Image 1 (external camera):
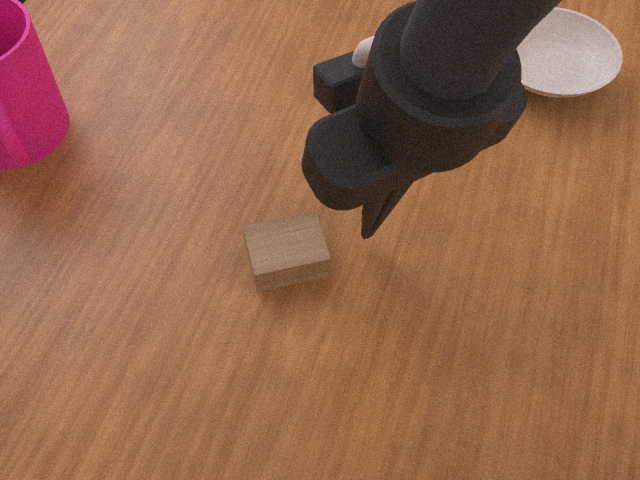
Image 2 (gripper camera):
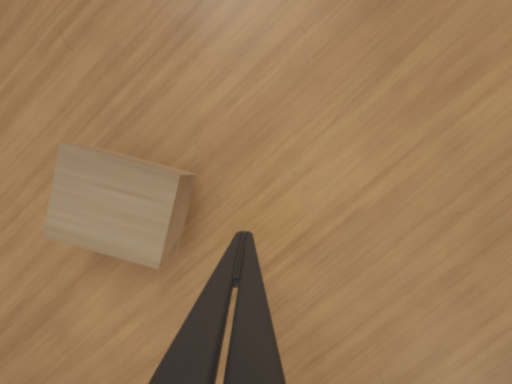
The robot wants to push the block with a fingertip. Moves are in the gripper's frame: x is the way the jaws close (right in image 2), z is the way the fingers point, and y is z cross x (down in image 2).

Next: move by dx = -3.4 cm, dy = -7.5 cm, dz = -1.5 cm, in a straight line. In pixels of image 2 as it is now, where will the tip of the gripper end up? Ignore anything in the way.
(123, 46)

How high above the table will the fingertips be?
4.3 cm

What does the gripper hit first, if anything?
Nothing

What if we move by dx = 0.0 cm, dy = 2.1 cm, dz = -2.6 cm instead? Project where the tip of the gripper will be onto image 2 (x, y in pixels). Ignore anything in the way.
(240, 312)

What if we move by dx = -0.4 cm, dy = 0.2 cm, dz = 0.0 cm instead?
(236, 239)

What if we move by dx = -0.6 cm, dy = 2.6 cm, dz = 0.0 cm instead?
(234, 278)

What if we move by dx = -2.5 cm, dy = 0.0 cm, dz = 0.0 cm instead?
(192, 234)
